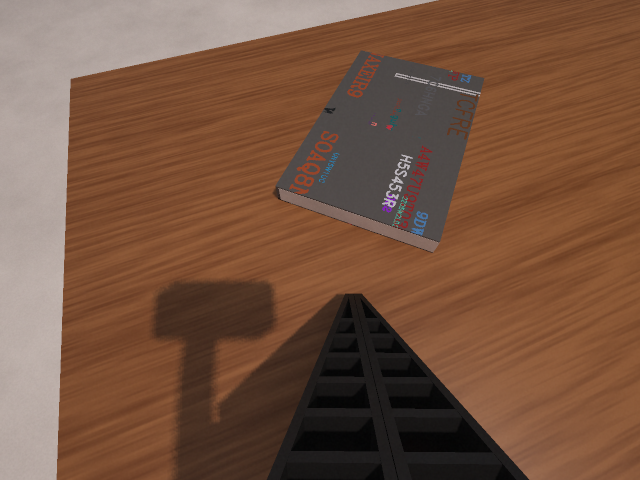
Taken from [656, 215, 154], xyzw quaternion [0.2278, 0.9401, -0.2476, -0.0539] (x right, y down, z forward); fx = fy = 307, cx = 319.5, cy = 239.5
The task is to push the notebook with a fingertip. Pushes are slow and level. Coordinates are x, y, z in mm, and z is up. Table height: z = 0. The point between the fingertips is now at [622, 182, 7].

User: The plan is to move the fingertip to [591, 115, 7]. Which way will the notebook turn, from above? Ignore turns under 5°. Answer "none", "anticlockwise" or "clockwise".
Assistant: clockwise
